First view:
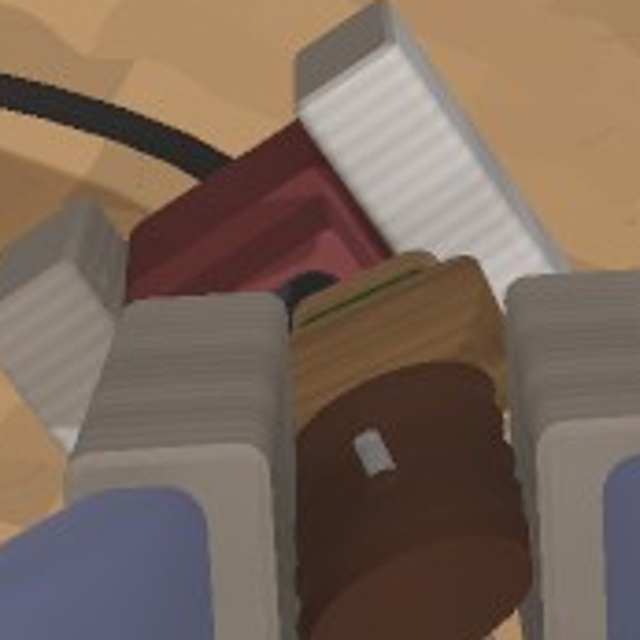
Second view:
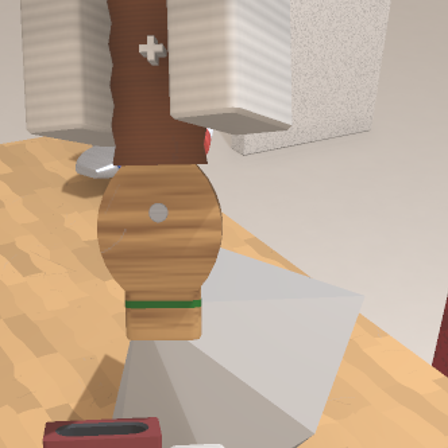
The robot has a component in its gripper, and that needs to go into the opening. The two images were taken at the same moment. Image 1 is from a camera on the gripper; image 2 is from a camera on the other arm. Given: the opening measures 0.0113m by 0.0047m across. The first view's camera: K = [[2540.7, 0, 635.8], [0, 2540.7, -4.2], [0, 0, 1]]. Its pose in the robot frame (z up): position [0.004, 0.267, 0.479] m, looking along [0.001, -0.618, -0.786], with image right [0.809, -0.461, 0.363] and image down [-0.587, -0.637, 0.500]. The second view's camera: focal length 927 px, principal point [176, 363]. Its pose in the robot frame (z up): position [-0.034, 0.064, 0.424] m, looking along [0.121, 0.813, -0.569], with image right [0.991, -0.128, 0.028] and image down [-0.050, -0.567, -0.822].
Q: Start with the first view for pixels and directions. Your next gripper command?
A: Turn the component 9° anticlockwise, as seen from its rear end. Shift the component 6.5 mm to the left and 6.1 mm away from the viewer. Then slide it straight in.
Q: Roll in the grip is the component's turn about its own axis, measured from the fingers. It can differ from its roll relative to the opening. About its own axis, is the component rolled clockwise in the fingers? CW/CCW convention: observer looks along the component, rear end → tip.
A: No
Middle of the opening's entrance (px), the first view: [271, 336]
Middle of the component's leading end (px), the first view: [367, 295]
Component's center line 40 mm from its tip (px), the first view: [415, 568]
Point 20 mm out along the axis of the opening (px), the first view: [283, 459]
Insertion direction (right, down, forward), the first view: [-0.17, -0.24, 0.96]
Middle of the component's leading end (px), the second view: [163, 338]
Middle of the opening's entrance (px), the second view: [102, 428]
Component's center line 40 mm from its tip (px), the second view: [156, 16]
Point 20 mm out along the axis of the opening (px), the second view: [96, 276]
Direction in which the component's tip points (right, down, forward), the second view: [0.02, 0.98, 0.21]
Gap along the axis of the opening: 11.2 mm
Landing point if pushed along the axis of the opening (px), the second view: [165, 420]
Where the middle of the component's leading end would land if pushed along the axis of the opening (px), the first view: [355, 236]
